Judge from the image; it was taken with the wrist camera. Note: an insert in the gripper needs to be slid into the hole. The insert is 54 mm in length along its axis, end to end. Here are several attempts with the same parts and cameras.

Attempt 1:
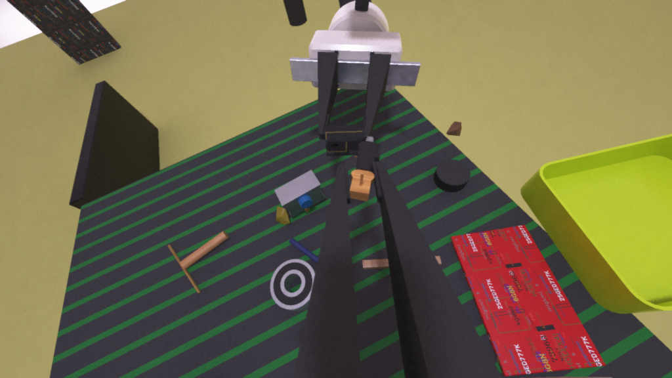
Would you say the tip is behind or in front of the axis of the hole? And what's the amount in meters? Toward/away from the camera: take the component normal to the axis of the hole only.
0.0032 m in front
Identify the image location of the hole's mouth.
(334, 145)
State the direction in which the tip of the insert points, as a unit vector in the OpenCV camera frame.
[0.22, -0.71, 0.67]

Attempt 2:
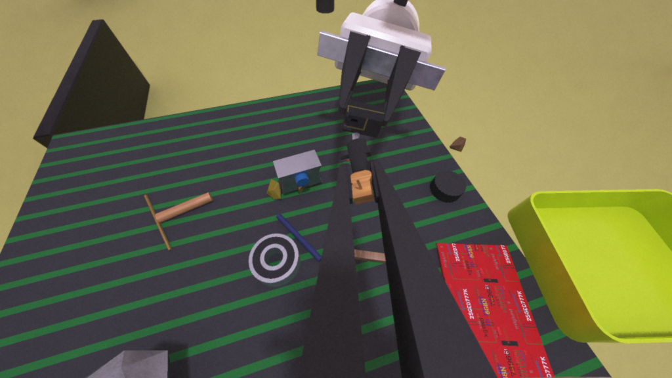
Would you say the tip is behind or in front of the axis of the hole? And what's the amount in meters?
0.0036 m behind
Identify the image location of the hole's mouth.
(354, 120)
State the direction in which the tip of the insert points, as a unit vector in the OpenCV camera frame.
[-0.02, -0.79, 0.62]

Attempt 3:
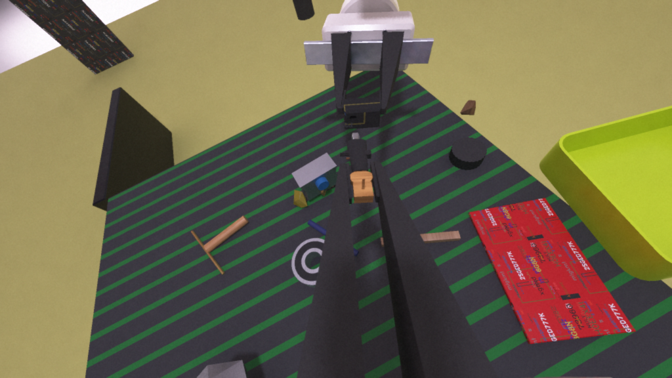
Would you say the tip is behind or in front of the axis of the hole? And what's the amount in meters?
0.0000 m
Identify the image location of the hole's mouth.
(353, 117)
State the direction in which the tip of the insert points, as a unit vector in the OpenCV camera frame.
[-0.02, -0.79, 0.62]

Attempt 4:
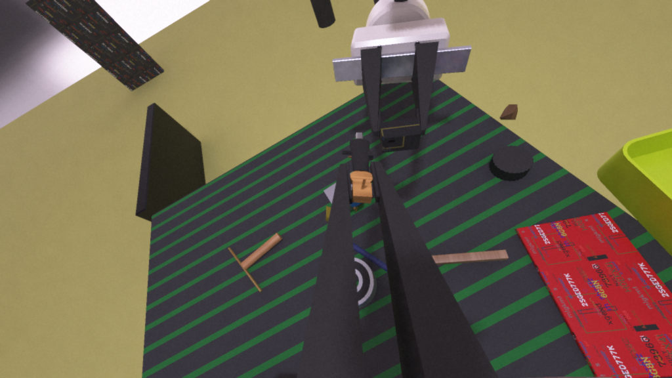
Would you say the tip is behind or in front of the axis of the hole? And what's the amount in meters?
0.0126 m in front
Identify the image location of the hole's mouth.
(391, 141)
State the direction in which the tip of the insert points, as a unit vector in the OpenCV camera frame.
[0.05, -0.79, 0.61]

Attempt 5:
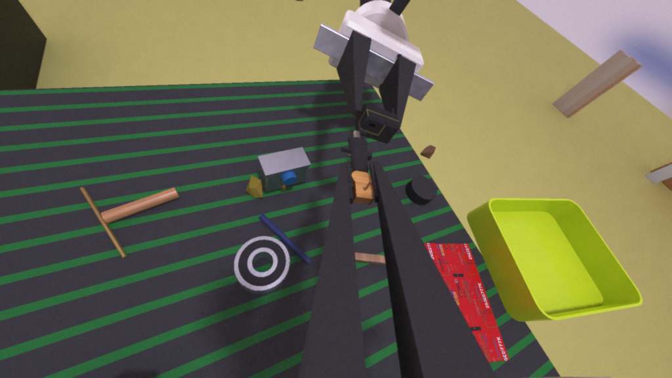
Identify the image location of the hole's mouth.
(372, 125)
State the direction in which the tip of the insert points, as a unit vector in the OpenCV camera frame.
[0.00, -0.82, 0.57]

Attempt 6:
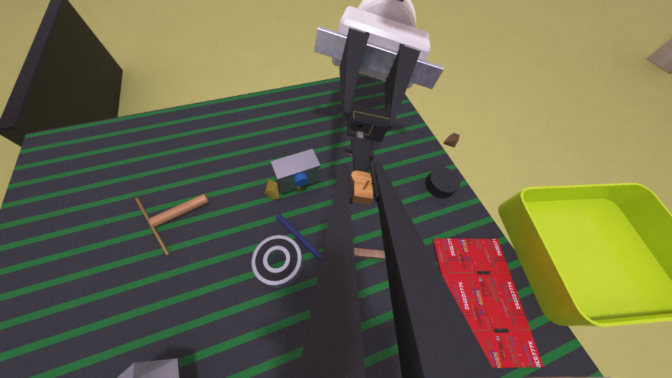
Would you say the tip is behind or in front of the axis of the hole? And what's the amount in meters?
0.0001 m behind
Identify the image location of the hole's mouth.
(360, 126)
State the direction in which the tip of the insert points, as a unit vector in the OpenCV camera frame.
[0.05, -0.80, 0.59]

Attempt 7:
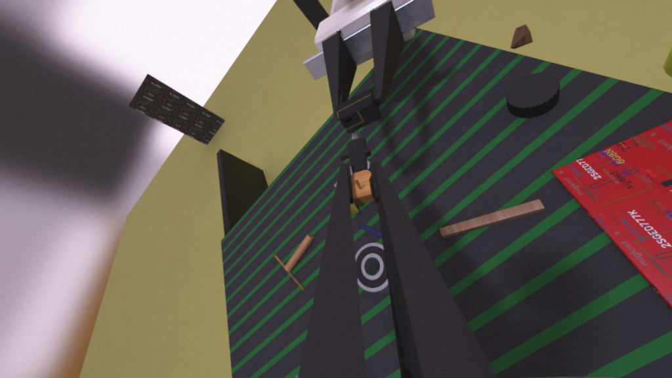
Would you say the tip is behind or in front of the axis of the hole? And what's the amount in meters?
0.0035 m behind
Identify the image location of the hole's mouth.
(348, 120)
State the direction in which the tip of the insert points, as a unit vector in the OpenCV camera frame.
[-0.02, -0.79, 0.62]

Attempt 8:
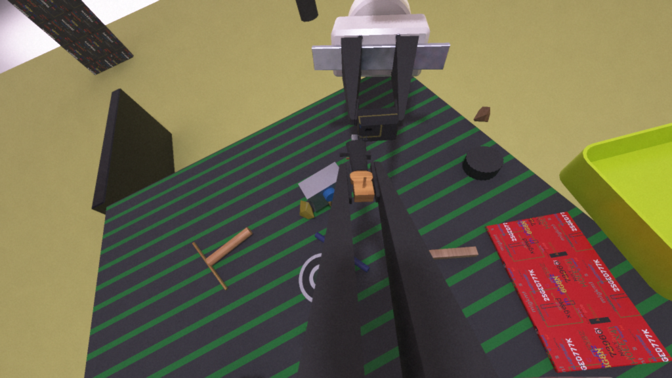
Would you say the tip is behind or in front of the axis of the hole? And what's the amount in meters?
0.0017 m behind
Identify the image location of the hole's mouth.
(368, 129)
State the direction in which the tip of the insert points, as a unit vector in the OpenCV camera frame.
[-0.03, -0.76, 0.65]
